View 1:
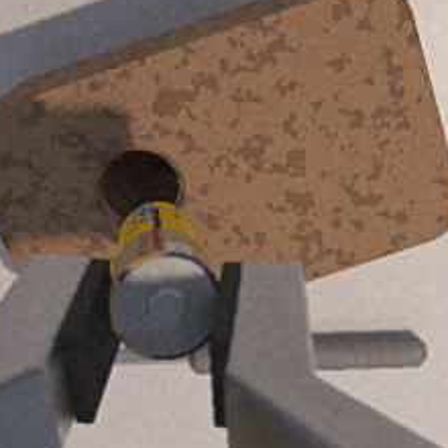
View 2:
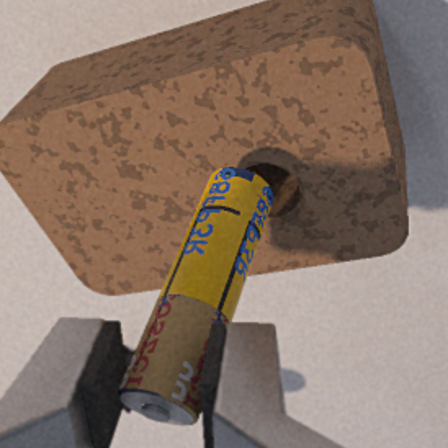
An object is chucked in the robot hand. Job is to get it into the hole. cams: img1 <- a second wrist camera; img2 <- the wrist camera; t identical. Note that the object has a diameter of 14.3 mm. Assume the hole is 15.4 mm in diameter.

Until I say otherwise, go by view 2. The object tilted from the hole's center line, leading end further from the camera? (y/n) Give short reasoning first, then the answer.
If it were straight, the object would be seen about 37° from end-on
It's seen about 51° from end-on
Its back end leans 51 - 37 = 14° further from the camera, so its leading end points nearer to the camera
Answer: No
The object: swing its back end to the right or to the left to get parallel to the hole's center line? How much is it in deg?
4 degrees right
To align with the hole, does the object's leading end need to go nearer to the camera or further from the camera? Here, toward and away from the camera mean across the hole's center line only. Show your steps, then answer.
View 2: leading end at [241, 189], hole at [266, 195]
View 1: leading end at [157, 238], hole at [139, 188]
Let g be the gap along the axis, d the offset away from view 2's camera, and s the offset to the right in view 2
s ≈ -5.6 mm
In view 2 it looks 0.2 mm out along the axis: 0.6 g + 0.8 d + 0.03 s = 0.2
In view 1 it looks 7.9 mm out along the axis: 0.35 g - 0.93 d + 0.12 s = 7.9
Solving: g = 8.6 mm, d = -6.0 mm
Answer: Further
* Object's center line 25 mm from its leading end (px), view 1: [161, 265]
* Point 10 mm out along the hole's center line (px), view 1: [133, 206]
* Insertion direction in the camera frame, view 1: [-0.09, -0.33, 0.94]
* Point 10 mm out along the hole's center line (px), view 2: [259, 222]
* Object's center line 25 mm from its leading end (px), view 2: [204, 286]
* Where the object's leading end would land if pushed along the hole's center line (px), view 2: [248, 167]
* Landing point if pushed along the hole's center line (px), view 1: [161, 221]
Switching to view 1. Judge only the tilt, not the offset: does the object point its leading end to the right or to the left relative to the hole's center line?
Left
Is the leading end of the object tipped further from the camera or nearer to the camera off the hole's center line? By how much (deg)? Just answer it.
14 degrees further
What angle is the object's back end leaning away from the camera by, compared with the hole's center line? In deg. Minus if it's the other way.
-14
